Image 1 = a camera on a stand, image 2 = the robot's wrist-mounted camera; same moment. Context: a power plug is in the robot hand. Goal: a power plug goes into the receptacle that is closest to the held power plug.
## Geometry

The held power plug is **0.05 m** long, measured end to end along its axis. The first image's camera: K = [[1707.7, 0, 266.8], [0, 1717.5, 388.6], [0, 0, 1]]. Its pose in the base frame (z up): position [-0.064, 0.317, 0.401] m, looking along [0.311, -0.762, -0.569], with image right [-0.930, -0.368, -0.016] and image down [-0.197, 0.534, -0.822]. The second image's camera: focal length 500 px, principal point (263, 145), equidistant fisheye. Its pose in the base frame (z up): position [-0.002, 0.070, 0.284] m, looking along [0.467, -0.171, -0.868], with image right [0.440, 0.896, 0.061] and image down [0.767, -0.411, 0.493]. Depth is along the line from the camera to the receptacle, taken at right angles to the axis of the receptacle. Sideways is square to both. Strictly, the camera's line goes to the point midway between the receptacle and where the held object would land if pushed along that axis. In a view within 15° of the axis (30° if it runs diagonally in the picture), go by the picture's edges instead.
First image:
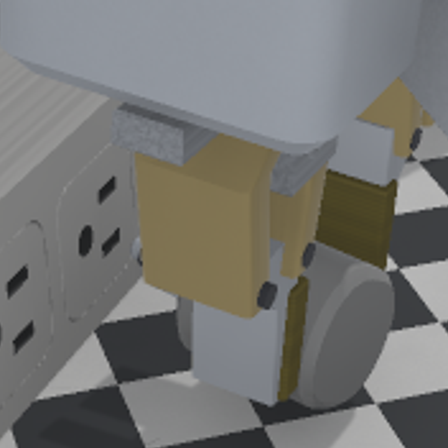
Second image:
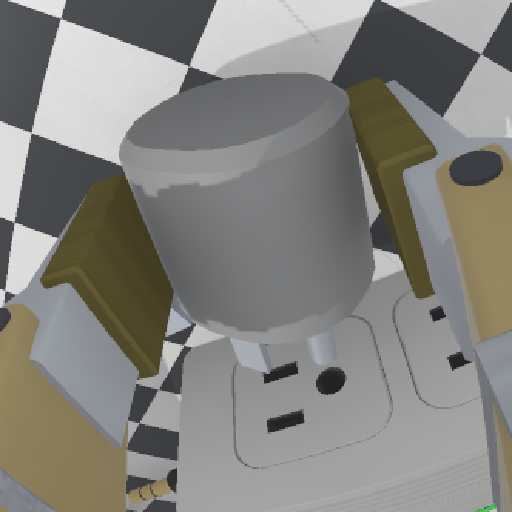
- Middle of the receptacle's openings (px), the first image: (98, 227)
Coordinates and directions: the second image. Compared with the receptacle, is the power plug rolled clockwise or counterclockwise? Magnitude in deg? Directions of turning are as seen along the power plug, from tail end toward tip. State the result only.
32° clockwise
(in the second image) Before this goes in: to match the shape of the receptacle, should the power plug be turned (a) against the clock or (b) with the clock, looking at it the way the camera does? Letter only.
a
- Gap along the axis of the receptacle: 14.1 mm
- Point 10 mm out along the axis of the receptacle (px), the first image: (141, 236)
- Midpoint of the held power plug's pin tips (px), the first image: (150, 249)
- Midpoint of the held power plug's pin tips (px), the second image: (296, 350)
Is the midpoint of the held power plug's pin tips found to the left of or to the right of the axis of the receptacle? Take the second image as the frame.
Right
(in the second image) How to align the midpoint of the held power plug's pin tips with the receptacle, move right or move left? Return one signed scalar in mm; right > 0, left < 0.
-3.8
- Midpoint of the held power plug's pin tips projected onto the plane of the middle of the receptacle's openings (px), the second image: (323, 383)
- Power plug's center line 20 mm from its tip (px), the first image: (230, 285)
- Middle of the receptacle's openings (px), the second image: (304, 389)
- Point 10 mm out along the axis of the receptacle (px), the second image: (285, 367)
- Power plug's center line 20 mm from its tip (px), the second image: (273, 272)
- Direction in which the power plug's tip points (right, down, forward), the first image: [-0.82, -0.39, 0.42]
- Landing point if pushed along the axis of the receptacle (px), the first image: (89, 237)
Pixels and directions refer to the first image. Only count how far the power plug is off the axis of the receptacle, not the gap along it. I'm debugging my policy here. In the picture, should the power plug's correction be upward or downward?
Upward
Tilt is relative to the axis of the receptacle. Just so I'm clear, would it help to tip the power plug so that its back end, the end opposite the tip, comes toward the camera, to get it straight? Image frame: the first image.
No
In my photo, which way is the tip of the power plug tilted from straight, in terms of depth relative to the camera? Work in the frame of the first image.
Away from the camera
